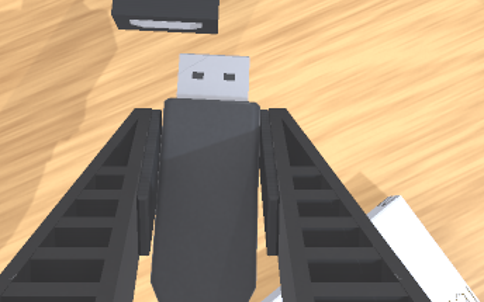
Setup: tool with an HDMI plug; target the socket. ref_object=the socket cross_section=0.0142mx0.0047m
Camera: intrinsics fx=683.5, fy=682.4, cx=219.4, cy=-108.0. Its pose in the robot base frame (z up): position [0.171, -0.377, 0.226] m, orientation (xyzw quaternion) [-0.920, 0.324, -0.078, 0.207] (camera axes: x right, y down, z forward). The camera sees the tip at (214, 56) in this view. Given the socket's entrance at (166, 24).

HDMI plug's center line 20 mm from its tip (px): (209, 162)
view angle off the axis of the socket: 76 degrees
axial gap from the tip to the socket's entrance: 6.6 mm
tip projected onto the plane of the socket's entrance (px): (216, 24)
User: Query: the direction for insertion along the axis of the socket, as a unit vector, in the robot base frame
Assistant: [0.67, 0.75, 0.00]
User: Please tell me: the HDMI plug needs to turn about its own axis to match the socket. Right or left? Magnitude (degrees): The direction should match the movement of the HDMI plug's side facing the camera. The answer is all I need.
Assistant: 0 degrees
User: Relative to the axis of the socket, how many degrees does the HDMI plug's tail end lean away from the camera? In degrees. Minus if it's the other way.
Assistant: 2
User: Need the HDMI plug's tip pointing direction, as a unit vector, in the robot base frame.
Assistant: [0.66, 0.75, 0.03]
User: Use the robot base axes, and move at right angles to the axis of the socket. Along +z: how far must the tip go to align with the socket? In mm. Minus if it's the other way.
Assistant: -2.4
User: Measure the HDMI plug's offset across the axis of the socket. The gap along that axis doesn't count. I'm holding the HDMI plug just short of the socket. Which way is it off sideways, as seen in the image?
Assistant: Right.
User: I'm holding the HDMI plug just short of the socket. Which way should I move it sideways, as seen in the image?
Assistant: Left.
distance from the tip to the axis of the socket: 10.8 mm
